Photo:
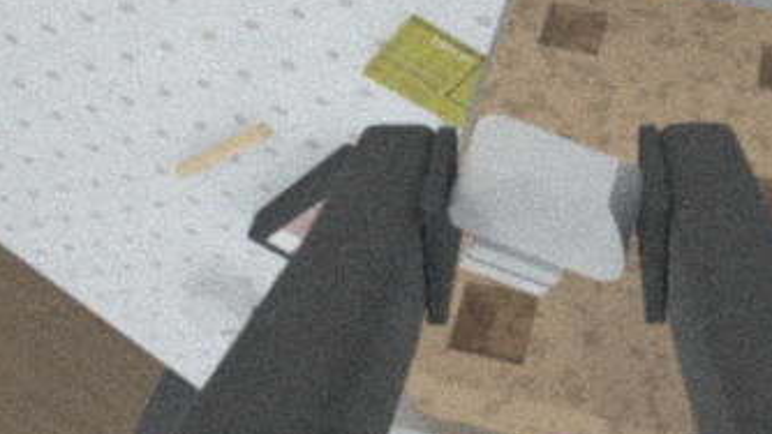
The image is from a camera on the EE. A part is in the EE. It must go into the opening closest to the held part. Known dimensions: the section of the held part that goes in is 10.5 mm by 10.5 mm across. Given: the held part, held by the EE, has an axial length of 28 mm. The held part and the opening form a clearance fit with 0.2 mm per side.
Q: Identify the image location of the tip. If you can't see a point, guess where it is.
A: (512,242)
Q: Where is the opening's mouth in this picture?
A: (494,321)
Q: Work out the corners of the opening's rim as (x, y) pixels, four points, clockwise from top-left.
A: (466,280), (540,296), (523,365), (446,348)
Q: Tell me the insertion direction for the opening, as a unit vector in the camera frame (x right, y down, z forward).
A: [-0.07, 0.66, 0.74]
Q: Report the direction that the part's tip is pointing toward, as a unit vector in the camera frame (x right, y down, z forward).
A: [-0.27, 0.44, 0.86]
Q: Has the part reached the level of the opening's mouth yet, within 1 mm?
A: no
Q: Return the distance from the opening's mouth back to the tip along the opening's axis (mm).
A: 23.2
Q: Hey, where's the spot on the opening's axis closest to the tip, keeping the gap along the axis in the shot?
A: (497,233)
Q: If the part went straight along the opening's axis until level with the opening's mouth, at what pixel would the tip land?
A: (507,330)
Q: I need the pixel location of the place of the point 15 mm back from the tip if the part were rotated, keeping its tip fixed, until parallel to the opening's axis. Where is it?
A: (516,172)
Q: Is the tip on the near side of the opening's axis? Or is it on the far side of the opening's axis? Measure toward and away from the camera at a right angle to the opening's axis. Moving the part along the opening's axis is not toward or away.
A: near side
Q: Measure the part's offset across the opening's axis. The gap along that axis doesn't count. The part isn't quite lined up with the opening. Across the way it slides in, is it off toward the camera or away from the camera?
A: toward
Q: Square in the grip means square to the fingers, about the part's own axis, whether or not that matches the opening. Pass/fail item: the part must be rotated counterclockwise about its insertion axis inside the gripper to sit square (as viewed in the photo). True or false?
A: True
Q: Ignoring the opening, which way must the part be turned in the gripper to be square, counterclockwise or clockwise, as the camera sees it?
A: It must be turned counterclockwise in the gripper.
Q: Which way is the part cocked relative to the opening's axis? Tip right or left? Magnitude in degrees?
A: 11.6° left
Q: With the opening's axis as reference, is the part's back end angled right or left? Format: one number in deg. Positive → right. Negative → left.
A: 11.6
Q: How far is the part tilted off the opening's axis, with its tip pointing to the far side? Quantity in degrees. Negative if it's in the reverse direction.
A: 14.6
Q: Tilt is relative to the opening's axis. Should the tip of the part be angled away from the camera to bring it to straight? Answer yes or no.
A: no
